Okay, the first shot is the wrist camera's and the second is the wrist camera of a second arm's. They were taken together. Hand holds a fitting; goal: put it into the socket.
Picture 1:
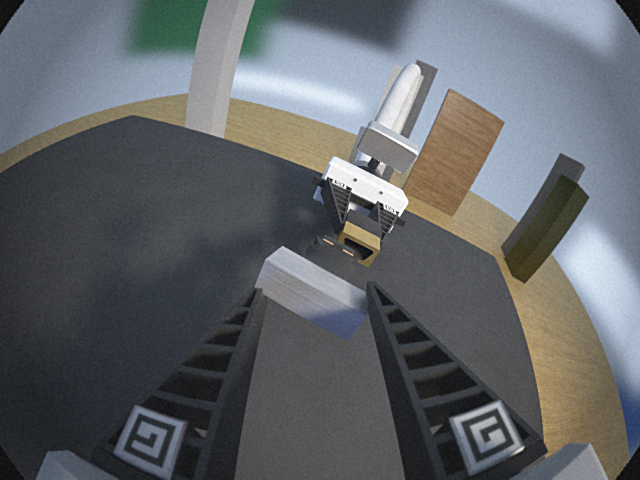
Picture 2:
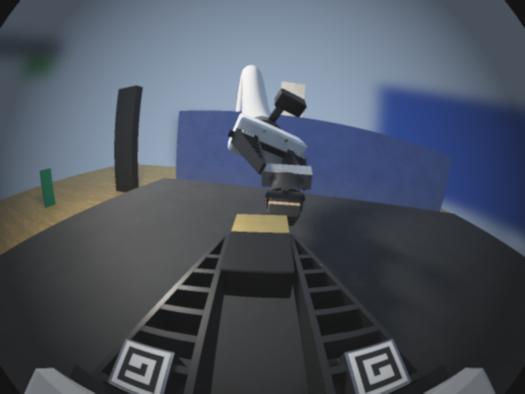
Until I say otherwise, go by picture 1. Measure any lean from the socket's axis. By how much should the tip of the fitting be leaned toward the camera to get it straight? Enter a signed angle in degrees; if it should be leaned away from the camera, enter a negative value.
12°

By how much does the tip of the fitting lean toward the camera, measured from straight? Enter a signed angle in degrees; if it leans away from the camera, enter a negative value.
-12°

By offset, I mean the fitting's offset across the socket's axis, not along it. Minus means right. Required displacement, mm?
-14 mm

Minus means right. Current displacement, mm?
14 mm

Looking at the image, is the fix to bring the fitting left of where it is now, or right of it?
The fix is to bring it right.

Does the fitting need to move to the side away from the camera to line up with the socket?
Yes

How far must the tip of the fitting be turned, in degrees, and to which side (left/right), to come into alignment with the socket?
3 degrees, left

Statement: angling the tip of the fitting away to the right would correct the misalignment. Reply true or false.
false
